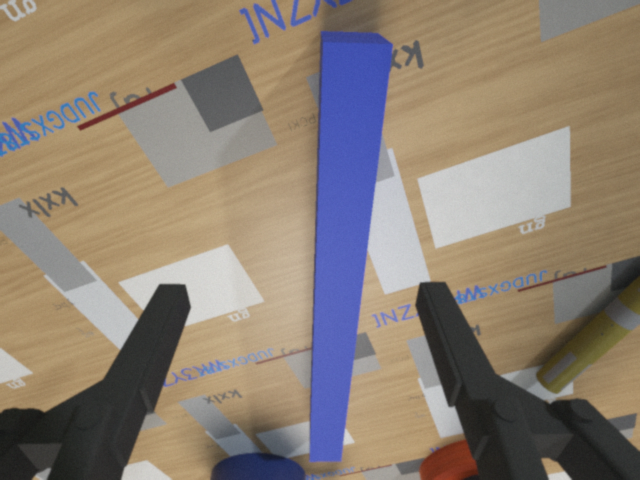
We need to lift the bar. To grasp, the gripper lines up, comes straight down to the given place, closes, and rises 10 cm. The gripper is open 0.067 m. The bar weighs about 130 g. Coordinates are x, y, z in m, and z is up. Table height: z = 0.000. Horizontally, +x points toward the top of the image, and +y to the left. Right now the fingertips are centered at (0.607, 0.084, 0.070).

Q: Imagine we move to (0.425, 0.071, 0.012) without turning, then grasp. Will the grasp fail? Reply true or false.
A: false

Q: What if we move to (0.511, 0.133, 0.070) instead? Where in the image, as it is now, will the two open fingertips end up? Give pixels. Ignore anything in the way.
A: (116, 463) and (273, 460)

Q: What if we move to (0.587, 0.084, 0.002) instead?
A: (234, 229) and (377, 228)
